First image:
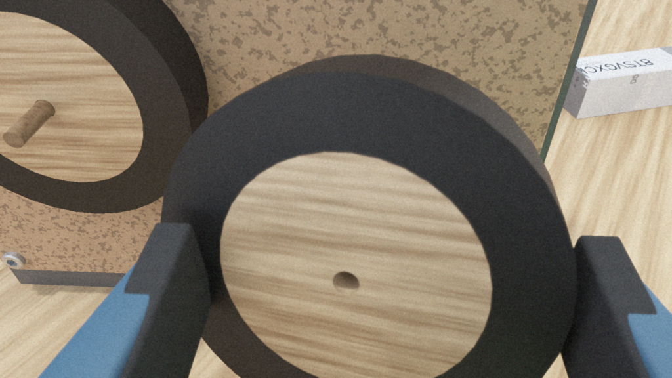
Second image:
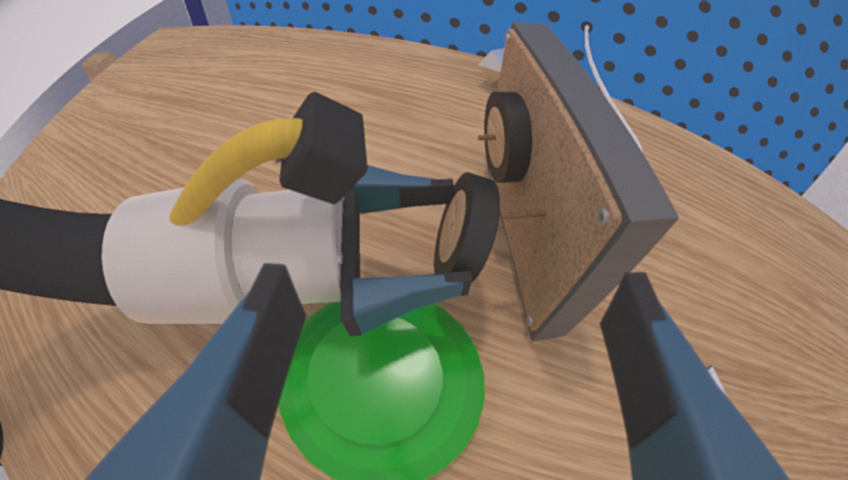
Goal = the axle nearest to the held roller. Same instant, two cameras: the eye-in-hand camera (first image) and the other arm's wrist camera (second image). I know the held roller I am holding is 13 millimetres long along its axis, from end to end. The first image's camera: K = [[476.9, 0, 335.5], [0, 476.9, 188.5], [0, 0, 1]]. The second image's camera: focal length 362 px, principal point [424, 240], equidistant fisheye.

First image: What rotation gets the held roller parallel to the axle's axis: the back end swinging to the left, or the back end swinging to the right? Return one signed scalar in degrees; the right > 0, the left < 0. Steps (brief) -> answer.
Leading end at [367, 234]
10 mm back along its center line: [351, 270]
If it were straight, that would be at [365, 286]
The difference has a component of 14.9 px to the left
At about 7.25 px/mm, that's 14.9 / 7.25 = 2.1 mm
Its back end leans asin(2.1 / 10) = 12° that way, so its leading end points to the right
Final answer: 12
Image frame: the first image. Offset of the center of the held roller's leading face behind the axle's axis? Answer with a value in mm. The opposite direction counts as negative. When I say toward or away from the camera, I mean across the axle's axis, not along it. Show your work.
The first image: leading end at [367, 234], axle at [350, 146]
The second image: leading end at [476, 232], axle at [501, 216]
Let g be the gap along the axis, d the offset away from the first image's camera, and s the offset to the right in the first image
s ≈ 3.3 mm
In the first image it looks 13.5 mm out along the axis: 0.59 g + 0.81 d - 0.03 s = 13.5
In the second image it looks 12.8 mm out along the axis: 0.96 g + 0.23 d - 0.15 s = 12.8
Solving: g = 11.9 mm, d = 8.1 mm
Final answer: 8.1
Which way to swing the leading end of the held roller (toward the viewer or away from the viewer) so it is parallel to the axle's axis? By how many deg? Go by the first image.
toward, 16 degrees
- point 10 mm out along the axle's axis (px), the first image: [347, 186]
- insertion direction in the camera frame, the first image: [0.07, -0.65, 0.75]
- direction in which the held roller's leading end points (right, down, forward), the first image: [0.27, -0.40, 0.88]
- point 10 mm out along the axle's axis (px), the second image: [481, 217]
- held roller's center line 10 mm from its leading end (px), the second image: [457, 227]
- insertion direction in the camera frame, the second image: [0.99, -0.08, 0.06]
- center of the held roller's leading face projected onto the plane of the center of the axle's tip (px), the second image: [499, 230]
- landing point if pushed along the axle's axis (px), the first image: [368, 185]
